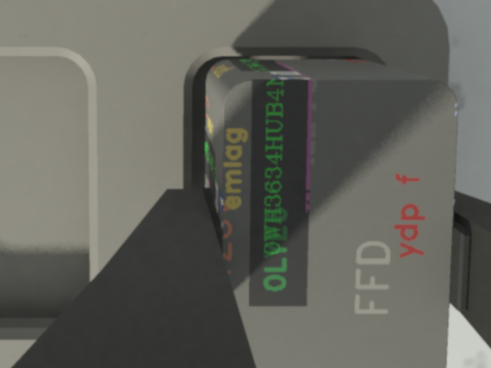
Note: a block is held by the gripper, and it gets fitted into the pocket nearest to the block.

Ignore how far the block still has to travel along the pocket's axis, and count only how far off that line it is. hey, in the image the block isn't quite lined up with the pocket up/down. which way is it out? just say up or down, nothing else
up
